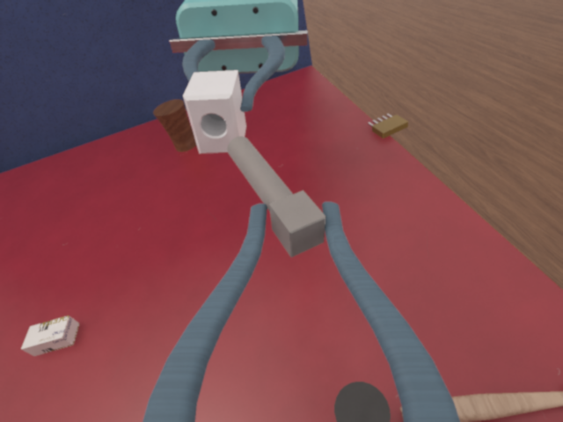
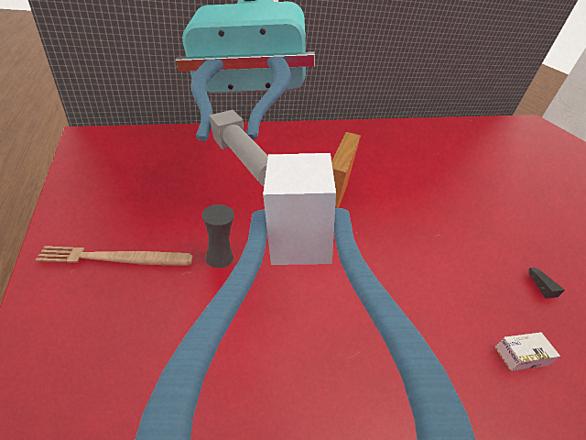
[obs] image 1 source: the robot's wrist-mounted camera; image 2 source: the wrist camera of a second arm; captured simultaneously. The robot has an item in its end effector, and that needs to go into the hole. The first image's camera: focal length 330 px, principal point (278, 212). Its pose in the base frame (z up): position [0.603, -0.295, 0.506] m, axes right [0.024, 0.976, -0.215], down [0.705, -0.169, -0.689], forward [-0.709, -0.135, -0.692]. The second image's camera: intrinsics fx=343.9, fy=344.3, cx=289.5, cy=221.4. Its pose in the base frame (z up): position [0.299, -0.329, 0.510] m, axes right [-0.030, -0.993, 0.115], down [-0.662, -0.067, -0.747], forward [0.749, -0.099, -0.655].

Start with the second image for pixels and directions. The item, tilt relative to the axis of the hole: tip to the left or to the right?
Right
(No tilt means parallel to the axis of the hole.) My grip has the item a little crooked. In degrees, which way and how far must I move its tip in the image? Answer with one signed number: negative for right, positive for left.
28°
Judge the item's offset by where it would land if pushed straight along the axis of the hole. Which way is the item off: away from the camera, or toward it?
away
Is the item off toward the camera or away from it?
away
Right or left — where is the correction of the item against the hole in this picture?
Right
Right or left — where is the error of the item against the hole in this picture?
Left
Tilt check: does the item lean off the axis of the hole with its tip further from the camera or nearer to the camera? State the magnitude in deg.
Nearer, 3°
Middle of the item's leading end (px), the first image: (238, 147)
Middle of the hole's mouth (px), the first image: (213, 126)
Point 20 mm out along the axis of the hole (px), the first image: (207, 146)
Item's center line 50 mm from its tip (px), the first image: (280, 202)
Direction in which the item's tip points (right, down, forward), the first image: [-0.46, -0.62, 0.63]
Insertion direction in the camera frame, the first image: [0.02, -0.72, 0.69]
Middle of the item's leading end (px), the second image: (269, 175)
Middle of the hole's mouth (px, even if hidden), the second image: (300, 186)
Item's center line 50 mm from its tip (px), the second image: (235, 138)
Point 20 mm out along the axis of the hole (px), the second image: (300, 164)
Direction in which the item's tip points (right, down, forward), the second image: [0.46, 0.55, -0.69]
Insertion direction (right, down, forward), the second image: [-0.02, 0.65, -0.76]
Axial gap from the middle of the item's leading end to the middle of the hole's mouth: 16.1 mm
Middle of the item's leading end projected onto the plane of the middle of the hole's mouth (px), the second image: (267, 193)
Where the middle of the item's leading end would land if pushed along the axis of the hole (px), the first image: (241, 131)
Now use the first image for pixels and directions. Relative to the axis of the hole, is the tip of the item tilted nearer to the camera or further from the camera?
Further
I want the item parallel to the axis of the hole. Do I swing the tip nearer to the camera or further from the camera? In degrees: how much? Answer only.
Nearer, 11°
